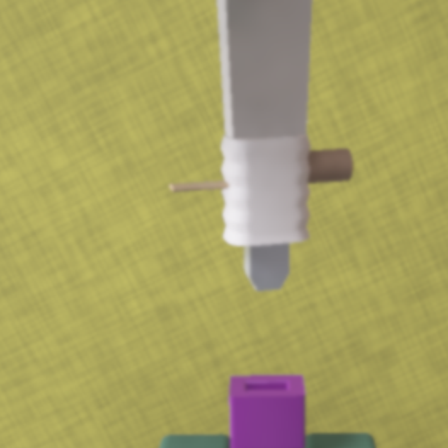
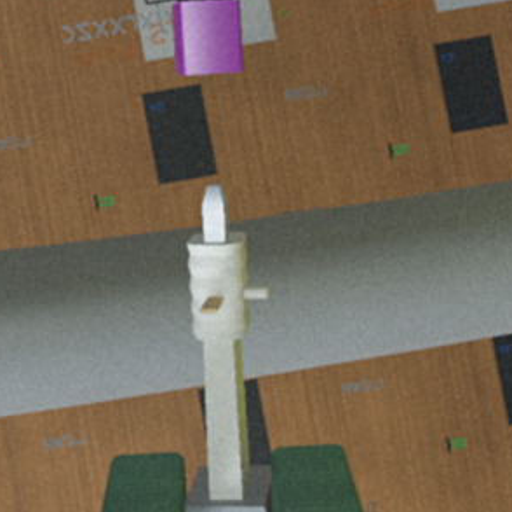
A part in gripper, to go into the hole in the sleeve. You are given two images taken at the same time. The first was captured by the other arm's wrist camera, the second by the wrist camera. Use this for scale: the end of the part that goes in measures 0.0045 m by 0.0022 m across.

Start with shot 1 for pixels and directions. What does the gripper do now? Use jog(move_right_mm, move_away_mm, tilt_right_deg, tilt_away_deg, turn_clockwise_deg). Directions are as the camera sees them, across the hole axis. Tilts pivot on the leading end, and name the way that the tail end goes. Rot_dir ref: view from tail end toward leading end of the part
jog(-0.1, 0.0, 0, 0, 14)
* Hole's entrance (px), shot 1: (266, 385)
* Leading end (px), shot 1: (267, 288)
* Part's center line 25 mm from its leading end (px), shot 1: (264, 49)
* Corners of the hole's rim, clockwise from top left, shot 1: (246, 381), (287, 380), (287, 389), (246, 389)
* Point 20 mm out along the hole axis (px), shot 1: (265, 213)
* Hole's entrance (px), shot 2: (208, 72)
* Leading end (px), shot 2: (214, 184)
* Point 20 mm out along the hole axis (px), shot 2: (218, 260)
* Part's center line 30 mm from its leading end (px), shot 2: (227, 439)
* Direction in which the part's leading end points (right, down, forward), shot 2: [-0.05, -0.92, -0.38]
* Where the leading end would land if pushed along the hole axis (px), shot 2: (208, 72)
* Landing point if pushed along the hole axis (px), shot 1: (268, 385)
